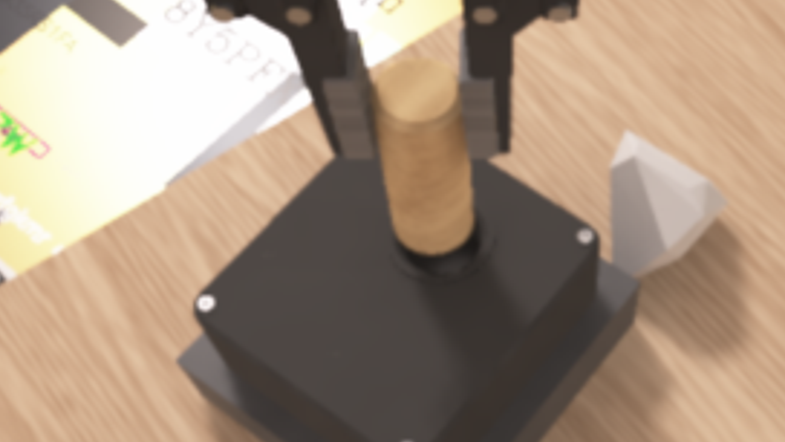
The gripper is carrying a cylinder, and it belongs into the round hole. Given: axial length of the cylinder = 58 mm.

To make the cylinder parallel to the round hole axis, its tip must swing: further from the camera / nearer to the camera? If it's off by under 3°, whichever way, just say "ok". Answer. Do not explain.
ok

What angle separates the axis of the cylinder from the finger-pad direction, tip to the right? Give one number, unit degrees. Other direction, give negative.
-2

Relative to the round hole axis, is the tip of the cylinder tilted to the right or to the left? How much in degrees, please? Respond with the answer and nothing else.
2° left

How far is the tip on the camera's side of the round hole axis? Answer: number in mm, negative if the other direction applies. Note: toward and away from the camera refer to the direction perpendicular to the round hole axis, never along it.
2

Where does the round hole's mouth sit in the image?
[440, 234]

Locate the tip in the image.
[433, 223]

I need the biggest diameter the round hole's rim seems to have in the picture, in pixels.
83

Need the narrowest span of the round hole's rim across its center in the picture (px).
71

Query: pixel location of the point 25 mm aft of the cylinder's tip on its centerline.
[427, 172]

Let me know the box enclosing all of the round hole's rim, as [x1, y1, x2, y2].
[399, 199, 481, 271]

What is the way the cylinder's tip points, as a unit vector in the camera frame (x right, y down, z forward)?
[-0.04, 0.40, 0.92]

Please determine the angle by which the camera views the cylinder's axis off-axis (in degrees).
32

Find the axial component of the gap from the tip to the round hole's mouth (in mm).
10

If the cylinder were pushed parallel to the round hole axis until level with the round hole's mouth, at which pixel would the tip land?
[437, 241]

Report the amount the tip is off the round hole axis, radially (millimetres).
3
